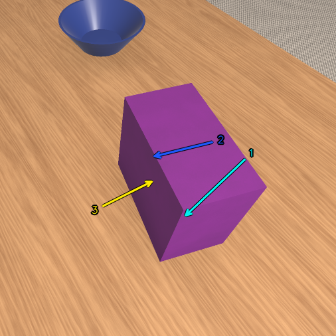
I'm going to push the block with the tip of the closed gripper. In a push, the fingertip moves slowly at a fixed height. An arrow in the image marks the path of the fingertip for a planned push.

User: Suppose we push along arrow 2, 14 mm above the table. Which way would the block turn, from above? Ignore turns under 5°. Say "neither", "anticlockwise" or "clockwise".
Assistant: anticlockwise
